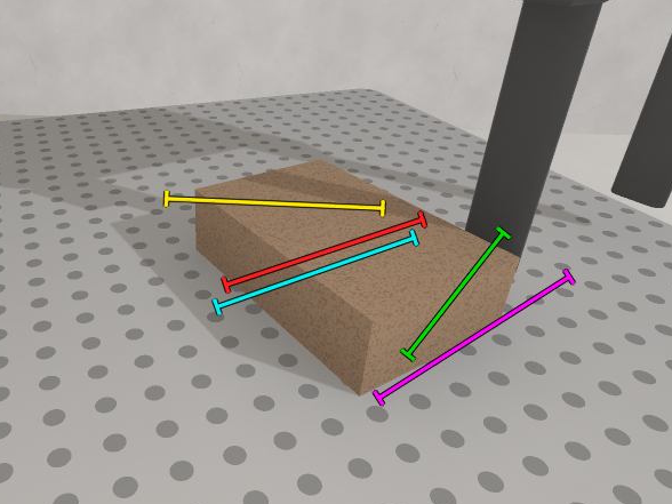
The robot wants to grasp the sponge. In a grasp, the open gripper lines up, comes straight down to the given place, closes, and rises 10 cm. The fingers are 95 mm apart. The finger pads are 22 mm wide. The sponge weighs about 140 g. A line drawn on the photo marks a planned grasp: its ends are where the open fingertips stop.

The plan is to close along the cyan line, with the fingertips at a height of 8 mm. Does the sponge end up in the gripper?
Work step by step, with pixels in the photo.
Open fingertips: (217, 306) and (414, 237)
Way in: clear.
The fingers overlap it by 20 mm from their tips.
Width at the pads: 64 mm
Once gripped, the pads press on it head-on.
Weight: about 140 g
Center of mass: (336, 253), 1 mm horizontally from the middle of where it's gripped
The pads can hold that.
Answer: Yes
